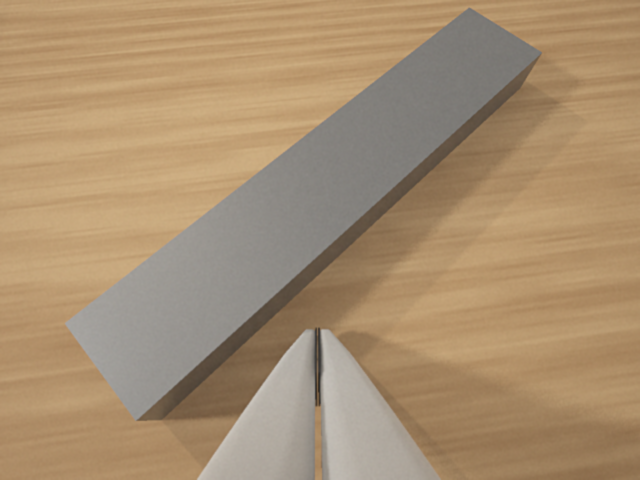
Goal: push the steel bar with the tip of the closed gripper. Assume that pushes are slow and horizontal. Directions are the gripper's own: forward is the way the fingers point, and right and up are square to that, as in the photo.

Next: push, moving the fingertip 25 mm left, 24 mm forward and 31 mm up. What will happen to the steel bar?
It slides, and turns clockwise by about 15° (seen from above).

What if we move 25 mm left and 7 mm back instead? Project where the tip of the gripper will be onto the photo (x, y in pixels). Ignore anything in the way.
(237, 354)

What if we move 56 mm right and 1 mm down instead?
(487, 343)
